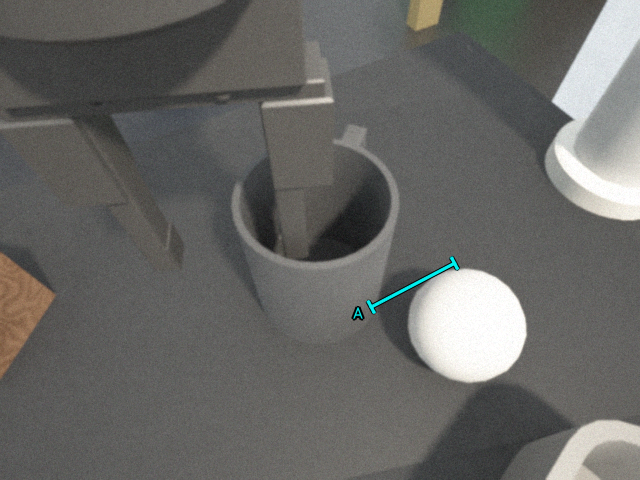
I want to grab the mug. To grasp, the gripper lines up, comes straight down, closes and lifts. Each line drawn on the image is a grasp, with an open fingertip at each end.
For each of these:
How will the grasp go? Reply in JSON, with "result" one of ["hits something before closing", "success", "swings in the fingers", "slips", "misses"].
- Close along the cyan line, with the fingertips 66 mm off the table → {"result": "misses"}
